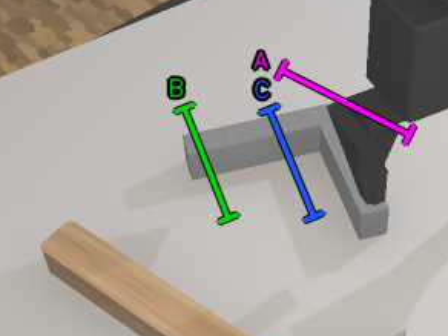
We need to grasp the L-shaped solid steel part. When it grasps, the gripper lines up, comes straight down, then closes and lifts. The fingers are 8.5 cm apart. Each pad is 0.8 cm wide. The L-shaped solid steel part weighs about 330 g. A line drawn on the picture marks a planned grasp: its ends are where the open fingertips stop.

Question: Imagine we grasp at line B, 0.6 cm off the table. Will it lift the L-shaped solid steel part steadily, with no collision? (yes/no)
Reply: yes
